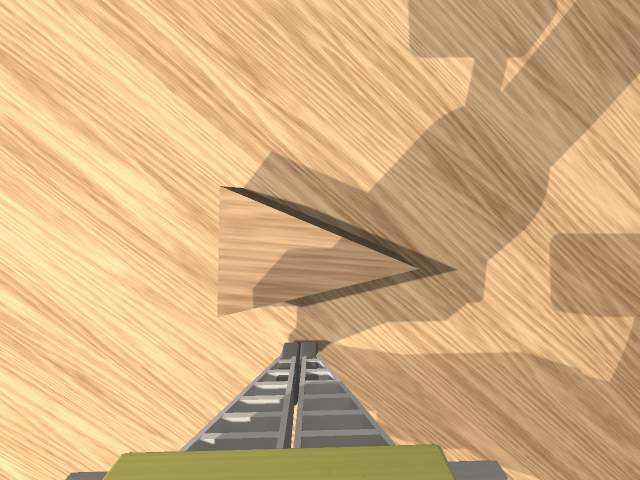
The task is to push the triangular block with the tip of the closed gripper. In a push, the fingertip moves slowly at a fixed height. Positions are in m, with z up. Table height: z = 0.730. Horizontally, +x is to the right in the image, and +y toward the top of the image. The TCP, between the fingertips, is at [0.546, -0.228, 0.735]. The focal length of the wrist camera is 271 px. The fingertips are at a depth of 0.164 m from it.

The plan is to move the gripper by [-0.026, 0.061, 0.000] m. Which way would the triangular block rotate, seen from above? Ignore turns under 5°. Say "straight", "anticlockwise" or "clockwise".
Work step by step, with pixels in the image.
The push goes from [300, 351] to [253, 253].
In the image, it goes mostly up.
The center of mass is at [290, 250]. Projected to the push's height, it's at [292, 245].
The push's line passes left of the center of mass.
Pushing up, left of the center of mass, turns it clockwise.
Answer: clockwise

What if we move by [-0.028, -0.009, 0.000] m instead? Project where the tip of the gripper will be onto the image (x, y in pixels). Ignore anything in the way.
[255, 365]

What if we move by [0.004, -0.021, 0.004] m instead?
[307, 388]
